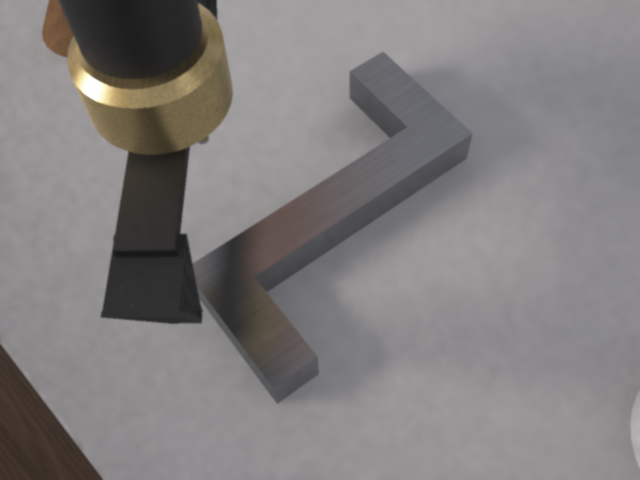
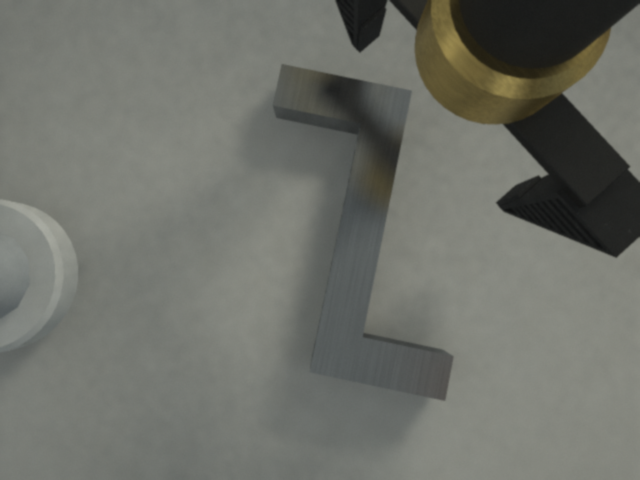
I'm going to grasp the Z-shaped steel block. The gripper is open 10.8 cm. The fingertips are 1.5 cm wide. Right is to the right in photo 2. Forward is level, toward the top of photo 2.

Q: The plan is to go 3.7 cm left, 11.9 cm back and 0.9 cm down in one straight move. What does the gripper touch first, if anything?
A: Nothing
